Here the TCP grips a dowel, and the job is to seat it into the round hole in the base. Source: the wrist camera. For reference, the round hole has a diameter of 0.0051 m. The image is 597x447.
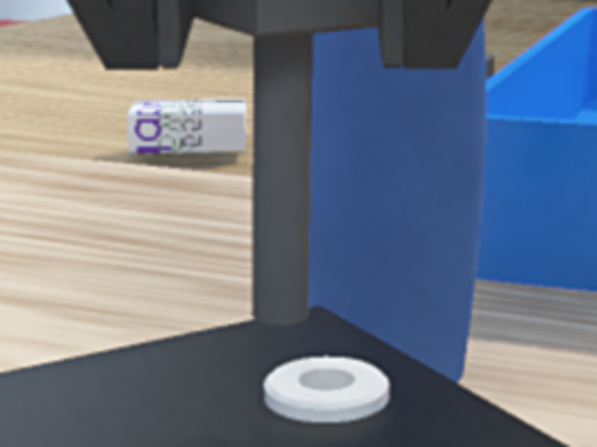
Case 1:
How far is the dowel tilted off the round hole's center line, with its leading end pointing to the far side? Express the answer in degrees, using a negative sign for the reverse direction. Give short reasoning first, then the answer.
Leading end at (280, 314)
20 mm back along its center line: (282, 82)
If it were straight, that would be at (278, 80)
The difference has a component of 1.6 px to the near side
At about 2.1 px/mm, that's 1.6 / 2.1 = 0.8 mm
Its upper end leans asin(0.8 / 20) = 2° that way, so its leading end points to the far side
Answer: 2
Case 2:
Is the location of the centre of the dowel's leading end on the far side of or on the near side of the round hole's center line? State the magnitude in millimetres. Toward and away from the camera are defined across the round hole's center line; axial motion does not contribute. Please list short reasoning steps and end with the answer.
Leading end at (280, 314), round hole at (326, 379)
Gap along the axis ≈ 6.8 mm
Pushed straight in, it lands at (280, 391)
Its miss has a component of 11.8 px to the near side
Scale that way ≈ 4.65 px/mm
Offset = 11.8 / 4.65 = 2.5 mm
Answer: near side, 2.5 mm
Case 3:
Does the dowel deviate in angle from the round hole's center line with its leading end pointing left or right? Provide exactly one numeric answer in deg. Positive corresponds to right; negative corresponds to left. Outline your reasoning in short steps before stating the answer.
Leading end at (280, 314)
20 mm back along its center line: (282, 82)
If it were straight, that would be at (278, 80)
The difference has a component of 5.0 px right
At about 12.22 px/mm, that's 5.0 / 12.22 = 0.4 mm
Its upper end leans asin(0.4 / 20) = 1° that way, so its leading end points left
Answer: -1
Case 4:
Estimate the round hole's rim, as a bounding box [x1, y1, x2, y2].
[297, 367, 355, 390]
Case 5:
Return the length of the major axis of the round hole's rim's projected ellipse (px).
58 px
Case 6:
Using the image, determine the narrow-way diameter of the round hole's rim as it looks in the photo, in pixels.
23 px
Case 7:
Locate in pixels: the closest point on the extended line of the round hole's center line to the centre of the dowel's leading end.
(326, 303)
